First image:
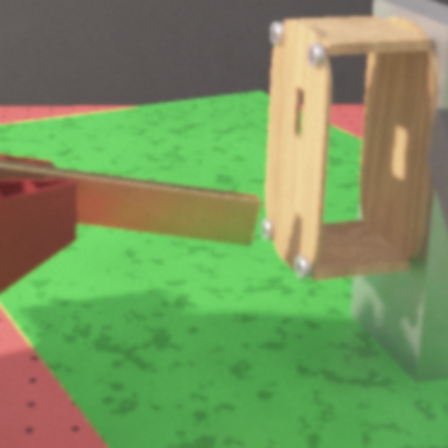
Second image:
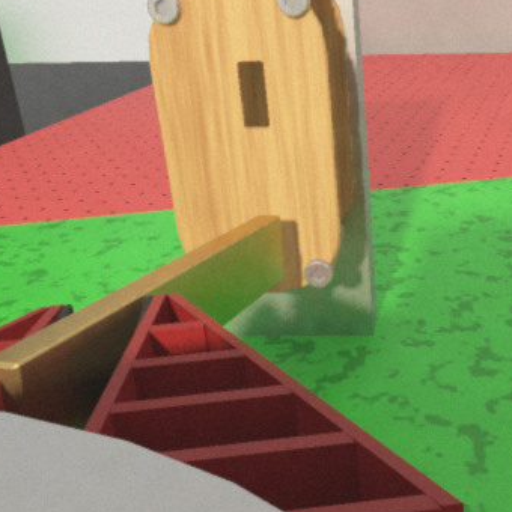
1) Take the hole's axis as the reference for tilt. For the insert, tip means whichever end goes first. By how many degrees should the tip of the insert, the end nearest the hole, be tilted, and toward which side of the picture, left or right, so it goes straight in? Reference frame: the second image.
10° to the left
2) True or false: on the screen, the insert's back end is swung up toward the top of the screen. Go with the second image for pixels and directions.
True
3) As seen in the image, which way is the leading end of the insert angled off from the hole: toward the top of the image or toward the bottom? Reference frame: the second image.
bottom
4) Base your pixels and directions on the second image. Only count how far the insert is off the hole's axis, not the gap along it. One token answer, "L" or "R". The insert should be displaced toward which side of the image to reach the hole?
L
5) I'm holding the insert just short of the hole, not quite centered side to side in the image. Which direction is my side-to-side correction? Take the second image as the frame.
Leftward.
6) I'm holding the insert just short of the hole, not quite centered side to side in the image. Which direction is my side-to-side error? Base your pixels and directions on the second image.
Rightward.
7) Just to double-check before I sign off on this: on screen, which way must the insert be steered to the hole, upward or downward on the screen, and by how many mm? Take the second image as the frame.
Upward, 28.6 mm
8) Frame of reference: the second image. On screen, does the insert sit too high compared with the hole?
No
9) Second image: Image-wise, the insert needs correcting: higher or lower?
Higher
